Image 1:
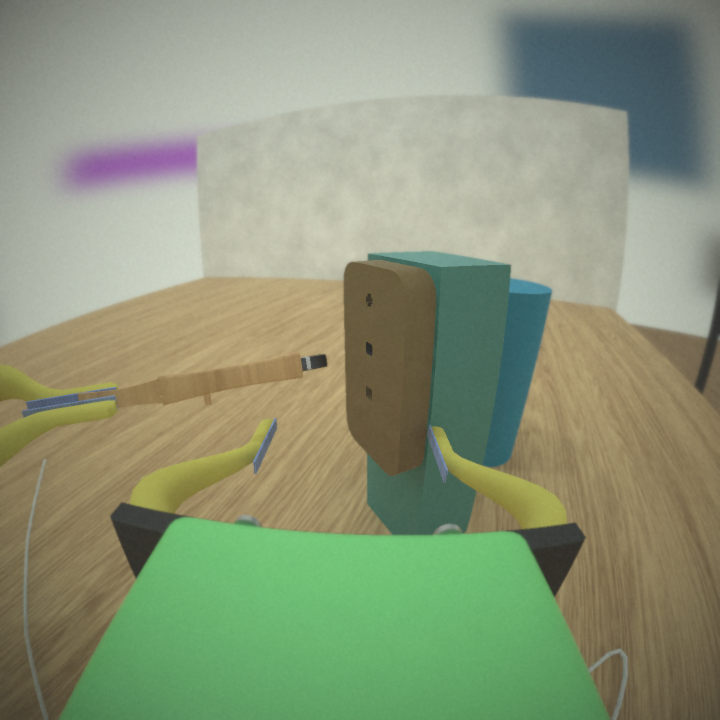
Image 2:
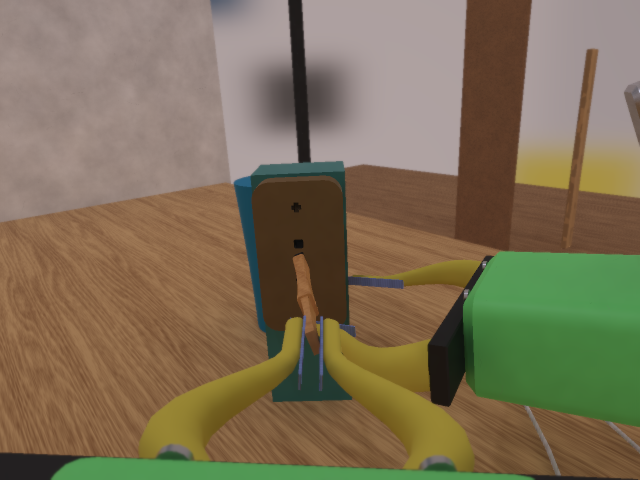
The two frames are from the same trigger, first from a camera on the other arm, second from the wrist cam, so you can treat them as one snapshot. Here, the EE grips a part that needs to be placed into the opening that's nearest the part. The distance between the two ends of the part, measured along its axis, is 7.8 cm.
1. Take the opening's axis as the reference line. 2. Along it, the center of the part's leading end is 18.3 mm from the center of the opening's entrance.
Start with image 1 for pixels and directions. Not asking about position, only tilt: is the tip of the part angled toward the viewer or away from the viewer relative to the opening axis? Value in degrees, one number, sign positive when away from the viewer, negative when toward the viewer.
8
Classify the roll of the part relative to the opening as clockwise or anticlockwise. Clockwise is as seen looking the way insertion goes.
Anticlockwise
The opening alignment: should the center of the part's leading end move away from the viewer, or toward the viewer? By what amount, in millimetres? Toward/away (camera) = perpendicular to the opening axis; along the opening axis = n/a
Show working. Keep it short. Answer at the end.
Image 1: tip at (324, 360), opening at (369, 349)
Image 2: tip at (300, 257), opening at (298, 243)
Let g be the gap along the axis, d the offset away from image 1's camera, and s the offset downward in image 1
s ≈ 0.9 mm
In image 1 it looks 15.5 mm out along the axis: 0.89 g + 0.46 d = 15.5
In image 2 it looks 1.9 mm across the axis (right is positive): -0.79 d + 0.62 s = 1.9
Solving: g = 18.3 mm, d = -1.7 mm
Final answer: Away, 1.7 mm
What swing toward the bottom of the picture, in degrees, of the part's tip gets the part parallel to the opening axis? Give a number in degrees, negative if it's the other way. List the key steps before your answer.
Tip at (324, 360)
50 mm back along its center line: (172, 388)
If it were straight, that would be at (173, 390)
The difference has a component of 2.0 px toward the top of the picture
At about 3.42 px/mm, that's 2.0 / 3.42 = 0.6 mm
Its rear end leans asin(0.6 / 50) = 1° that way, so its tip points toward the bottom of the picture
Final answer: -1
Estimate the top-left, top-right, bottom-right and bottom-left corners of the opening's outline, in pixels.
(366, 341), (372, 344), (372, 356), (366, 352)
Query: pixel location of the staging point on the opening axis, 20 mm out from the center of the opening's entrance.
(317, 359)
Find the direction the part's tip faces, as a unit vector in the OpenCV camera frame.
[0.82, -0.16, 0.55]
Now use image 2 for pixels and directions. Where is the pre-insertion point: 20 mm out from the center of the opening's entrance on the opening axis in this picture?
(295, 258)
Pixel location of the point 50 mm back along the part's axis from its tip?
(307, 302)
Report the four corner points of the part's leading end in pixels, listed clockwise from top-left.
(293, 255), (302, 251), (306, 260), (297, 263)
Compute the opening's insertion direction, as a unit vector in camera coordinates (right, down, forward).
[0.02, -0.32, 0.95]
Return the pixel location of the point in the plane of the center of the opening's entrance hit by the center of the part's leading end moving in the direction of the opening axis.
(302, 243)
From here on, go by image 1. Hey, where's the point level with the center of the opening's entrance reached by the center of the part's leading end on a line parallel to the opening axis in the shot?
(371, 350)
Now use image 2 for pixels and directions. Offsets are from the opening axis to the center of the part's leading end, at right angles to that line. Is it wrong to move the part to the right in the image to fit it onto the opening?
Yes
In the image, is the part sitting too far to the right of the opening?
Yes
